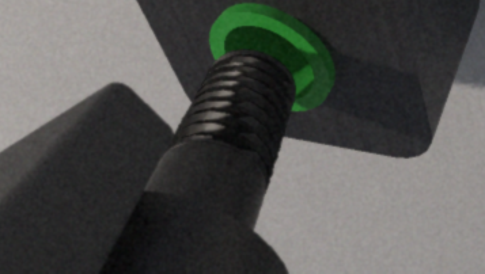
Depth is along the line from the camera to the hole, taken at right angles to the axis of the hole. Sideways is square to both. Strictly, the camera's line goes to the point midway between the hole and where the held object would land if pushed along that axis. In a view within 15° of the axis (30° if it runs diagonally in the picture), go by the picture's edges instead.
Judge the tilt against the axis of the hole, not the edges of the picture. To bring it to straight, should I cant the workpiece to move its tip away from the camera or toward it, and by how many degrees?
Tip toward the camera, 16.9°
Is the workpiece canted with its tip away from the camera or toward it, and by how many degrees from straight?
Tip away from the camera, 16.9°
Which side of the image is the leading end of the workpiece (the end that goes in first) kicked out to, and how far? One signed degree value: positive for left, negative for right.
8.1°
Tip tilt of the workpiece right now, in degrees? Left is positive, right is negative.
+8.1°
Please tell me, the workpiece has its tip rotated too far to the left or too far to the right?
Too far to the left.
